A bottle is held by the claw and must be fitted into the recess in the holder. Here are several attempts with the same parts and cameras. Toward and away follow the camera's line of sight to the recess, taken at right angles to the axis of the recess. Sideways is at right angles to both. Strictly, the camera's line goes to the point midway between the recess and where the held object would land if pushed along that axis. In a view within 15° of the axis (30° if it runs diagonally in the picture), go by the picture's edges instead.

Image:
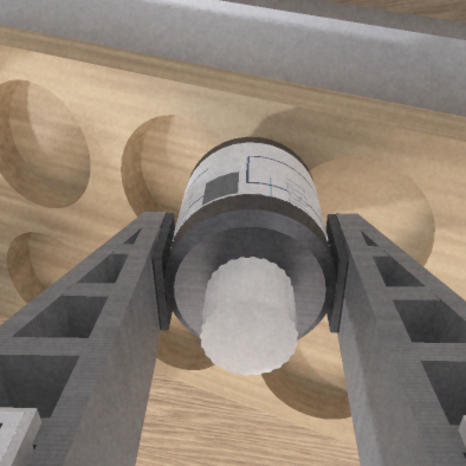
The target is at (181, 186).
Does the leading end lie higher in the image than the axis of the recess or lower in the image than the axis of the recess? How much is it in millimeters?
lower, 12.9 mm
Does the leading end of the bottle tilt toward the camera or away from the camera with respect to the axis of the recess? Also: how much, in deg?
away, 13°

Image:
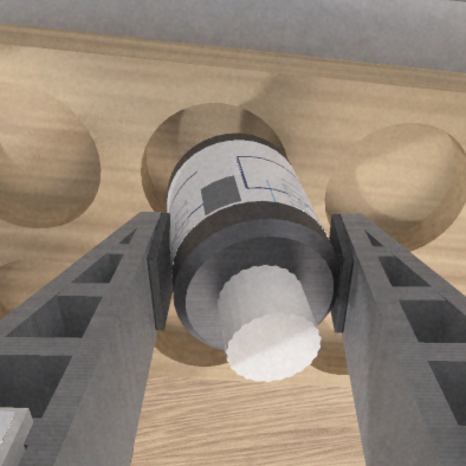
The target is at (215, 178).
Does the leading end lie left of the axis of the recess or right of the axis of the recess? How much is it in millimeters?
right, 3.8 mm
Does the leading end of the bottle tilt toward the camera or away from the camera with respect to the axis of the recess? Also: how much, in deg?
toward, 3°
